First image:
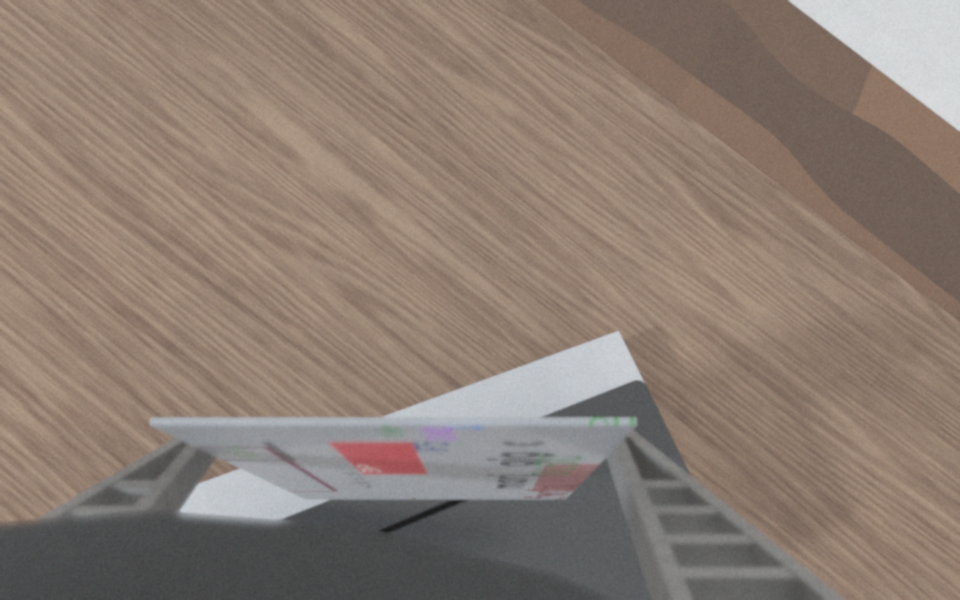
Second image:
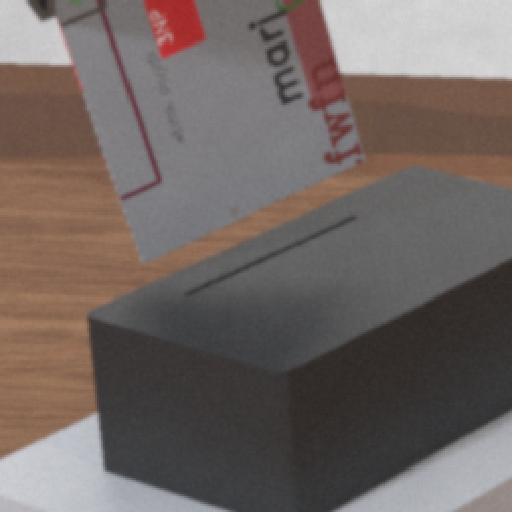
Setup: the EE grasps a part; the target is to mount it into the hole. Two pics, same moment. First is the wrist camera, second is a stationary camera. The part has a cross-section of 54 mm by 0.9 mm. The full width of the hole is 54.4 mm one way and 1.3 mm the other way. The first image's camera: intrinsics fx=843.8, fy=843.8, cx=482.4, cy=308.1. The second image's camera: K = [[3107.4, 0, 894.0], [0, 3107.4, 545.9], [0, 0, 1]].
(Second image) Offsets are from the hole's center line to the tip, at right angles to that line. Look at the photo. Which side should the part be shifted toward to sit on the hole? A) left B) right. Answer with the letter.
B
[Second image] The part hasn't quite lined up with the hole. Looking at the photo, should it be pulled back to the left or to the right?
It should be pulled back to the right.
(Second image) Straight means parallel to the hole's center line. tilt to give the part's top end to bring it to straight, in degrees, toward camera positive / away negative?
-10°
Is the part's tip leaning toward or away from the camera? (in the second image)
It's leaning away from the camera.
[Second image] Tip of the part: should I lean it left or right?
Left.
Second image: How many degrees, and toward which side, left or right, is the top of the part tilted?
11 degrees, left
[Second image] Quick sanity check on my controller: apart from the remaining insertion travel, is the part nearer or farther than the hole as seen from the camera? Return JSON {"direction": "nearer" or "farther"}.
{"direction": "nearer"}
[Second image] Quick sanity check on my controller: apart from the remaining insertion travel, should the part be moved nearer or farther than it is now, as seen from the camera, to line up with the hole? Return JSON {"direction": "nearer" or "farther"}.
{"direction": "farther"}
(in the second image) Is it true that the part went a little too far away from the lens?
No
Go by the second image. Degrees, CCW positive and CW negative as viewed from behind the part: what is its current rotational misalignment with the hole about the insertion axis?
-24°
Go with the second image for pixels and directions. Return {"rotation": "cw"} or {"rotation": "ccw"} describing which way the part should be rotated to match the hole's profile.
{"rotation": "ccw"}
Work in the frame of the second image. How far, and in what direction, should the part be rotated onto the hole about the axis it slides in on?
24 degrees counterclockwise
